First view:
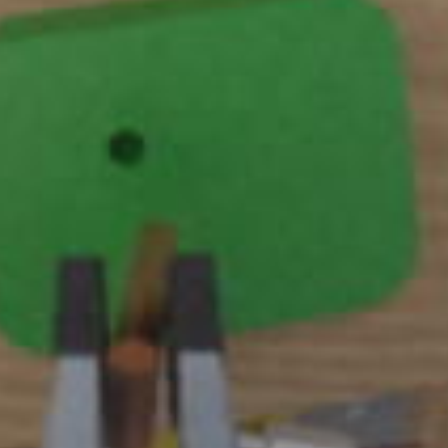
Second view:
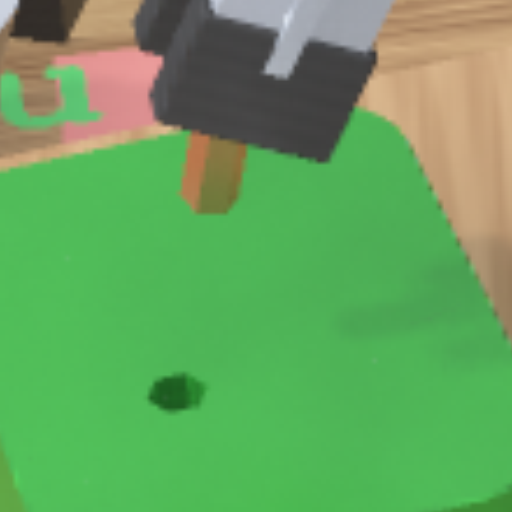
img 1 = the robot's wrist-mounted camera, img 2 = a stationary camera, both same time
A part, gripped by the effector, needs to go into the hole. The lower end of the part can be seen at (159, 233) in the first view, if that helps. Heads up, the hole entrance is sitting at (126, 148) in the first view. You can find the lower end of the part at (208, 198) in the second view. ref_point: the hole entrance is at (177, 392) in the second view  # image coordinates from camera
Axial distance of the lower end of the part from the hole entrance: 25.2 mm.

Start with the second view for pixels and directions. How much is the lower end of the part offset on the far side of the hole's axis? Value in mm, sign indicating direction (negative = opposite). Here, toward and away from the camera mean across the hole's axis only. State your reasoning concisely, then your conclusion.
The second view: tip at (208, 198), hole at (177, 392)
The first view: tip at (159, 233), hole at (126, 148)
Let g be the gap along the axis, d the offset away from the second view's camera, and s the offset to the right in the second view
s ≈ 6.2 mm
In the second view it looks 23.0 mm out along the axis: 0.77 g + 0.64 d = 23.0
In the first view it looks 5.4 mm across the axis (right is positive): 1.0 d - 0.03 s = 5.4
Solving: g = 25.2 mm, d = 5.6 mm
Answer: 5.6
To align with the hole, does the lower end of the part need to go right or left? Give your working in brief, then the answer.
Tip at (208, 198), hole at (177, 392)
Gap along the axis ≈ 25.2 mm
Pushed straight in, it lands at (224, 359)
Its miss has a component of 50.3 px right
Scale that way ≈ 8.1 px/mm
Offset = 50.3 / 8.1 = 6.2 mm
Answer: Left
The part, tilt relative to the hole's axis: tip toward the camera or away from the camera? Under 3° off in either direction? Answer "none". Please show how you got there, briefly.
Tip at (208, 198)
10 mm back along its center line: (219, 138)
If it were straight, that would be at (202, 132)
The difference has a component of 5.9 px toward the camera
At about 5.01 px/mm, that's 5.9 / 5.01 = 1.2 mm
Its tail end leans asin(1.2 / 10) = 7° that way, so its tip points away from the camera
Answer: Away
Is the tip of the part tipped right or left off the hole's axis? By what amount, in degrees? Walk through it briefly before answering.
Tip at (208, 198)
10 mm back along its center line: (219, 138)
If it were straight, that would be at (202, 132)
The difference has a component of 16.1 px right
At about 8.37 px/mm, that's 16.1 / 8.37 = 1.9 mm
Its tail end leans asin(1.9 / 10) = 11° that way, so its tip points left
Answer: 11° left
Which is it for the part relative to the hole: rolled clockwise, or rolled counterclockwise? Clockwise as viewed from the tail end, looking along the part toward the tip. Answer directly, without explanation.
Clockwise
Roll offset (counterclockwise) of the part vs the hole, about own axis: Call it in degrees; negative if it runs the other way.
-11
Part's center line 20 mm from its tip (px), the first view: (144, 308)
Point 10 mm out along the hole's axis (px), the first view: (125, 165)
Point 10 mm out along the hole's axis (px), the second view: (170, 330)
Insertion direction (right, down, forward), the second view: [0.02, 0.76, 0.65]
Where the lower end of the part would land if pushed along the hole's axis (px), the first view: (155, 181)
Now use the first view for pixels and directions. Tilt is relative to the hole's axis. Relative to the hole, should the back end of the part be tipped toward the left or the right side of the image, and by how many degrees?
Toward the right side, 8 degrees
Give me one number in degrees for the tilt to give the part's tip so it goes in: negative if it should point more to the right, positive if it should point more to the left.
+8°
